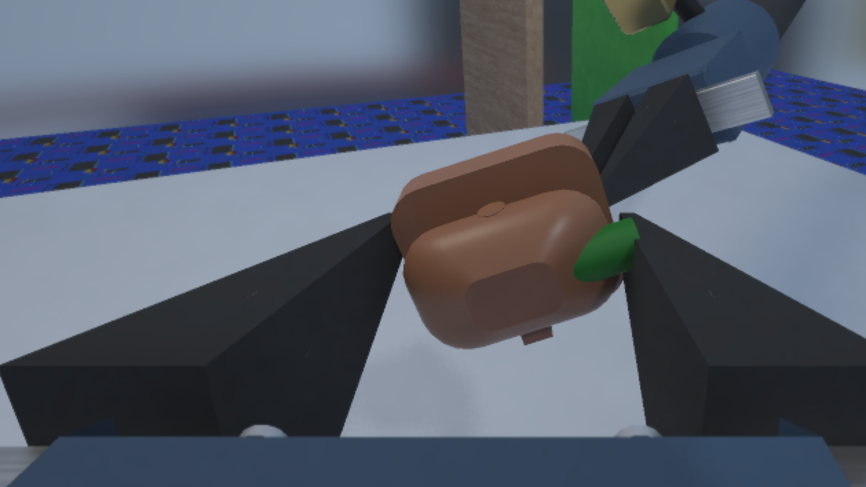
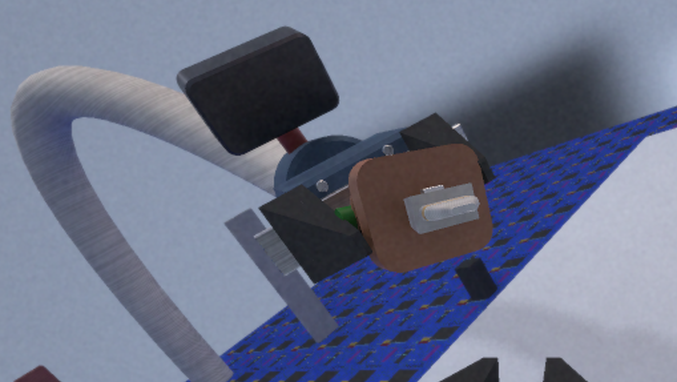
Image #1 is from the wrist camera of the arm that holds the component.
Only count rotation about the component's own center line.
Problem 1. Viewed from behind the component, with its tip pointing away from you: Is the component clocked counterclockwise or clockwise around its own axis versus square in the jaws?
counterclockwise

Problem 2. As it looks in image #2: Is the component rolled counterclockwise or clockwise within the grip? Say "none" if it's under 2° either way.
clockwise

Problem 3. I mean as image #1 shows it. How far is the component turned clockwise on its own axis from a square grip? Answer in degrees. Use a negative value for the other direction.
-17

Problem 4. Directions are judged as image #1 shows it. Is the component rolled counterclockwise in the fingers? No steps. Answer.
yes
